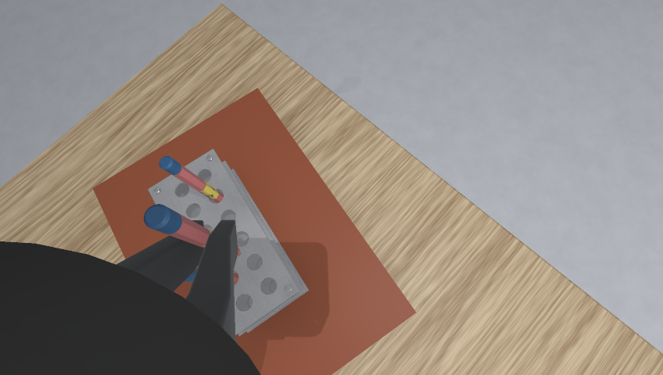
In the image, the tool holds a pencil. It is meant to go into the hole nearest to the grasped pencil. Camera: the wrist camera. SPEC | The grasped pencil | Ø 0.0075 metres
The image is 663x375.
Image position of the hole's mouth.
(254, 262)

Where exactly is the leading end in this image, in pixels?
(240, 254)

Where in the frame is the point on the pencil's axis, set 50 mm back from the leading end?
(216, 243)

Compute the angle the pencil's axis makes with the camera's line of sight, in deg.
14 deg

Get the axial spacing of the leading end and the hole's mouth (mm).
23 mm

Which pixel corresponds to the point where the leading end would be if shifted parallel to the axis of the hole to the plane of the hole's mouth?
(251, 258)

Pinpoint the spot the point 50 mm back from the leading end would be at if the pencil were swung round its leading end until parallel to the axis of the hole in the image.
(205, 244)

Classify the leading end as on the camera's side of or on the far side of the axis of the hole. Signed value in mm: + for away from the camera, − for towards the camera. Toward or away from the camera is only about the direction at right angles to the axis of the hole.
3

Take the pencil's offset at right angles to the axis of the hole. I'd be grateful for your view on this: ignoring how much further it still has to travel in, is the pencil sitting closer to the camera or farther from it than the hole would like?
farther

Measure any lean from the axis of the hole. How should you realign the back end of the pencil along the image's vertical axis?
Tilt it down

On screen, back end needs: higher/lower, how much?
Lower, 2°

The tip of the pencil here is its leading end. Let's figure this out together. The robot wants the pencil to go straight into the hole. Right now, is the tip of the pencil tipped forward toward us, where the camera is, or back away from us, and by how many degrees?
Back away from us, 6 degrees.

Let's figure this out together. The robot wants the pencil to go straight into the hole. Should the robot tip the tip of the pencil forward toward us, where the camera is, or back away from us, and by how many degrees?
Forward toward us, 6 degrees.
